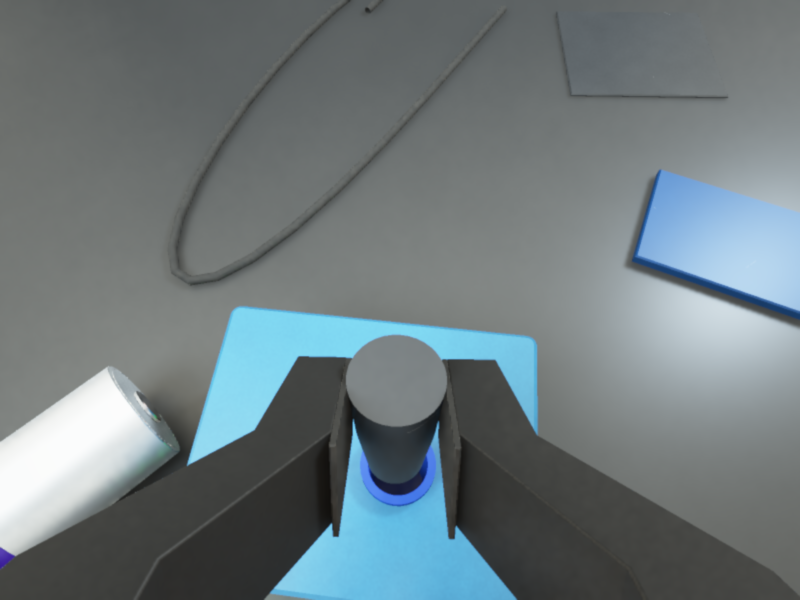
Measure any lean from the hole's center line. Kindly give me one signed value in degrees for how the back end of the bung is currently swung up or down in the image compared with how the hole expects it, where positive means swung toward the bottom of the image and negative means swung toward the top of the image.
-7°
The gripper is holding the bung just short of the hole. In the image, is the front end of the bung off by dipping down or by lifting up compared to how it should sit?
down
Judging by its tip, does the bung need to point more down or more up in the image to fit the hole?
up
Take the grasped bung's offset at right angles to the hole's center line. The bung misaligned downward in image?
Yes
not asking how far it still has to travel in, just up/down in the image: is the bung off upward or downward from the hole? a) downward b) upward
a
